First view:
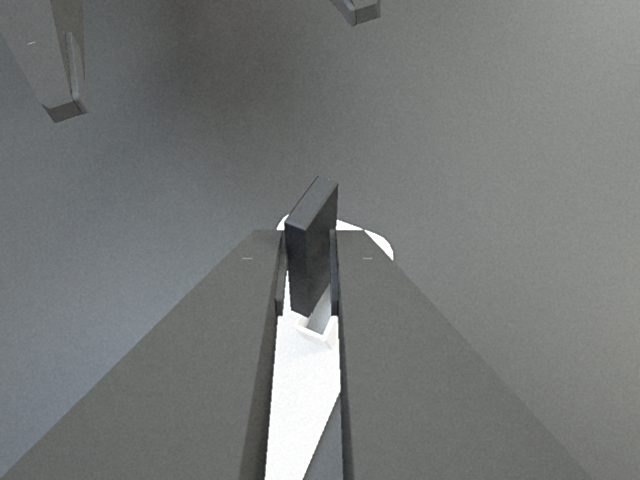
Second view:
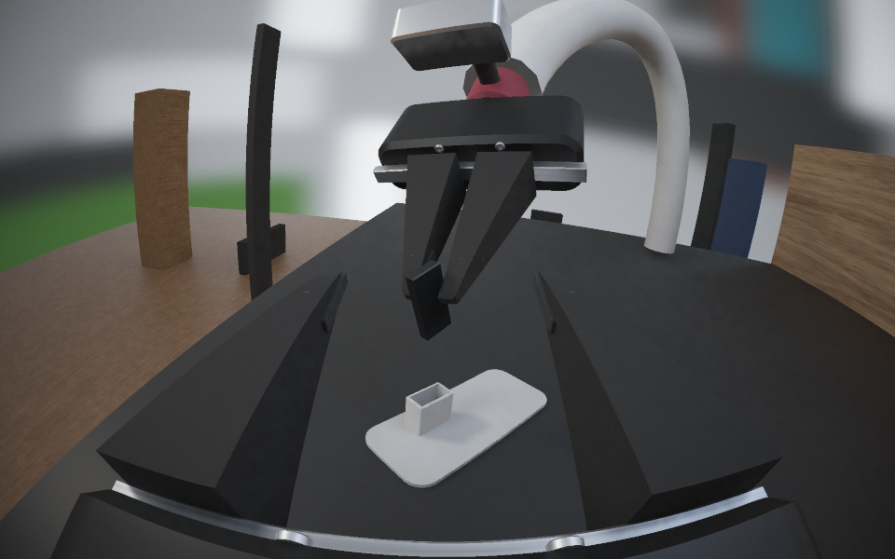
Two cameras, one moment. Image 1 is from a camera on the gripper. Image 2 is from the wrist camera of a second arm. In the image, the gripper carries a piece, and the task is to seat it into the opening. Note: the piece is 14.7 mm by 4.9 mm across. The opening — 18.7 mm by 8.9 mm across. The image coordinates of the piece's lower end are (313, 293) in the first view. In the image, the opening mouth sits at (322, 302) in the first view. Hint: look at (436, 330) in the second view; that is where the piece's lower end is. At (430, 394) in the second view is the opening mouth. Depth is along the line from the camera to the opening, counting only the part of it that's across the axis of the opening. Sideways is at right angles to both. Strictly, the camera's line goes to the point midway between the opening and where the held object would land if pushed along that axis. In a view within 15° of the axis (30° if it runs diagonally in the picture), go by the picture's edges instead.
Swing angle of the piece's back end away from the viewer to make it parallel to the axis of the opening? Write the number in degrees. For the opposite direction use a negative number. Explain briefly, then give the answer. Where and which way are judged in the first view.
Tip at (313, 293)
30 mm back along its center line: (311, 212)
If it were straight, that would be at (289, 253)
The difference has a component of 28.4 px away from the viewer
At about 4.48 px/mm, that's 28.4 / 4.48 = 6.3 mm
Its back end leans asin(6.3 / 30) = 12° that way, so its tip points toward the viewer
Final answer: -12
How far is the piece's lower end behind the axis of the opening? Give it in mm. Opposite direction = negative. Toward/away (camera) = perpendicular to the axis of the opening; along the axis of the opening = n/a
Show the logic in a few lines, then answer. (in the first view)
The first view: tip at (313, 293), opening at (322, 302)
The second view: tip at (436, 330), opening at (430, 394)
Let g be the gap along the axis, d the offset away from the first view's camera, and s the offset to the right in the first view
s ≈ -0.8 mm
In the first view it looks 3.2 mm out along the axis: 0.28 g + 0.96 d + 0.01 s = 3.2
In the second view it looks 29.2 mm out along the axis: 0.8 g - 0.6 d - 0.1 s = 29.2
Solving: g = 31.9 mm, d = -6.0 mm
Final answer: -6.0
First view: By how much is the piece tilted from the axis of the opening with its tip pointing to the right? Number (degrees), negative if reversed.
-16
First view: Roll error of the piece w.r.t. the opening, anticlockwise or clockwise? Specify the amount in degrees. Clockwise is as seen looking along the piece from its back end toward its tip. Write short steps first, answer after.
Across its tip, its midline runs from (306, 290) to (320, 296)
Matched to the opening, that would run from (306, 290) to (320, 295)
So it's rolled about 1° clockwise
Final answer: 1 degree clockwise
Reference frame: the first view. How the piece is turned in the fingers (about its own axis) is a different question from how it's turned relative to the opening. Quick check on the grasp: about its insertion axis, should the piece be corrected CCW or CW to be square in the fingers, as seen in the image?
CCW
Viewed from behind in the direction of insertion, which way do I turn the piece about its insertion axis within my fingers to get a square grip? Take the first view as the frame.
Anticlockwise
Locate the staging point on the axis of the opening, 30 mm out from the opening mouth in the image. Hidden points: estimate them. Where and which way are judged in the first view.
(306, 274)
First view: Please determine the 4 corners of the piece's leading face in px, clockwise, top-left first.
(318, 270), (332, 276), (307, 317), (293, 310)
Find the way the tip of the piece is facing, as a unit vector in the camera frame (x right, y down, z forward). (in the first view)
[0.00, 0.64, 0.77]
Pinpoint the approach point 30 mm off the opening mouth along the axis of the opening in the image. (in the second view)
(435, 341)
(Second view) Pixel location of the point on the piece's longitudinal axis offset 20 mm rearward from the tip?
(428, 295)
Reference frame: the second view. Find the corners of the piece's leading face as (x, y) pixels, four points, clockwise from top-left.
(422, 336), (444, 320), (450, 324), (427, 340)
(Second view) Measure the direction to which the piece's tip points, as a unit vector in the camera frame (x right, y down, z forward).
[0.14, 0.81, 0.56]
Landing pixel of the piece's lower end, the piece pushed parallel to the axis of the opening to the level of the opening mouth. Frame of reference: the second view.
(430, 387)
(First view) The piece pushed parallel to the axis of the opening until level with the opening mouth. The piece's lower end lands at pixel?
(329, 320)
